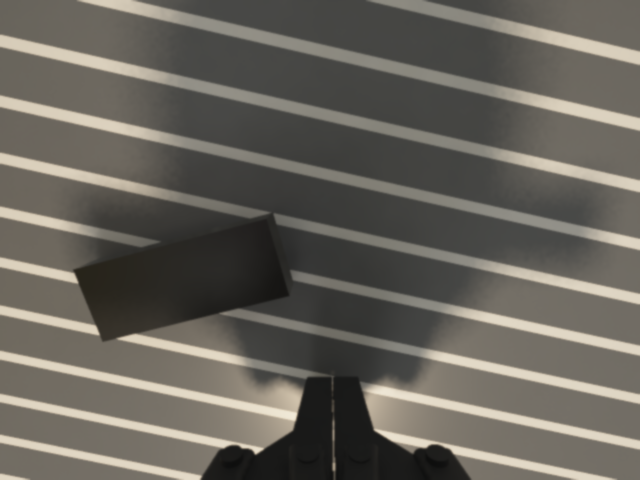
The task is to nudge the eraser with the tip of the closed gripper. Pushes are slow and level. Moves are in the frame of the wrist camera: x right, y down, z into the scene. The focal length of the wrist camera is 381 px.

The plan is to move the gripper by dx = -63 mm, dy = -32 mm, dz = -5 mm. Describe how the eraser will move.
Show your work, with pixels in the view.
The push goes from (333, 413) to (102, 303).
In the view, it goes mostly left.
The center of mass is at (189, 276).
The push's line passes below the center of mass.
Pushing left, below the center of mass, turns it clockwise.
Answer: It slides, and turns clockwise by about 30° (seen from above).
